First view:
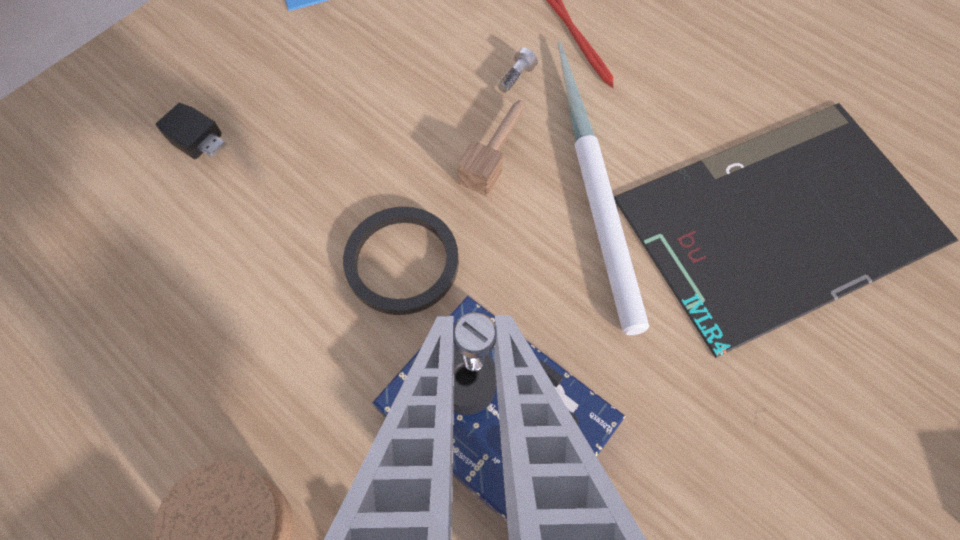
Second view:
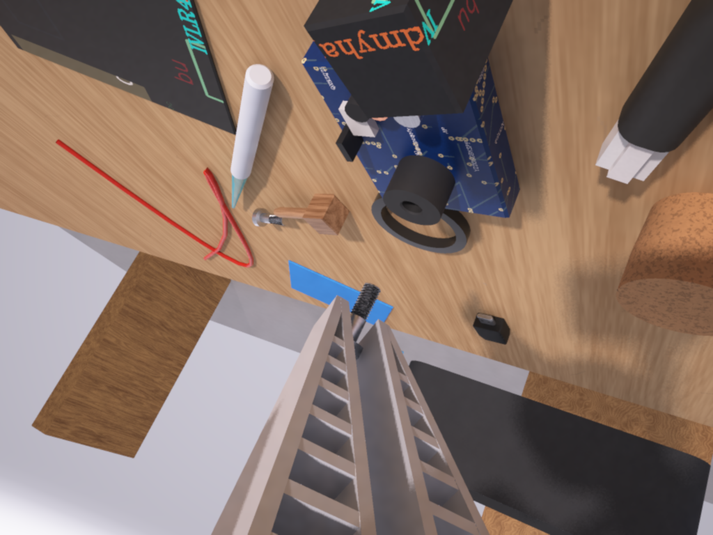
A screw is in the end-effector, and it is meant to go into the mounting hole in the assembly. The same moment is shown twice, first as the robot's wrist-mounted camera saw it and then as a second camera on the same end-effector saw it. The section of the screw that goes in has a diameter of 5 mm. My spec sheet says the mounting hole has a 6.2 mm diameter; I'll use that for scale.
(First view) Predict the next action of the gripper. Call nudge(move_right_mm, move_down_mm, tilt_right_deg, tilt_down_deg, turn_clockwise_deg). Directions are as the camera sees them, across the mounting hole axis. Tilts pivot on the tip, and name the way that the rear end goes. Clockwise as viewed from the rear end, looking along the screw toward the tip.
nudge(-2.5, -4.4, -1, 3, 0)
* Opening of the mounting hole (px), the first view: [465, 374]
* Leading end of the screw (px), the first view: [473, 361]
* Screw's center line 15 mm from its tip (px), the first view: [474, 339]
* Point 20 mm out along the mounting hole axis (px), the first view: [464, 354]
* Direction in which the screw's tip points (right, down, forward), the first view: [-0.02, 0.45, 0.89]
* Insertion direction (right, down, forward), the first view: [0.00, 0.41, 0.91]
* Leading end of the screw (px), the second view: [372, 286]
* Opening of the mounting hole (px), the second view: [411, 208]
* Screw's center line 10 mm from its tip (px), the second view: [356, 319]
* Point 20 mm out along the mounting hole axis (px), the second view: [385, 267]
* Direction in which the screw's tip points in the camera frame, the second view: [0.43, -0.86, 0.28]
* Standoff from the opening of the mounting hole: 28.3 mm
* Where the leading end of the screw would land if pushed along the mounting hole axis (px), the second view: [412, 199]
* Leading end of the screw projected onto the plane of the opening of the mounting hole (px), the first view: [474, 389]
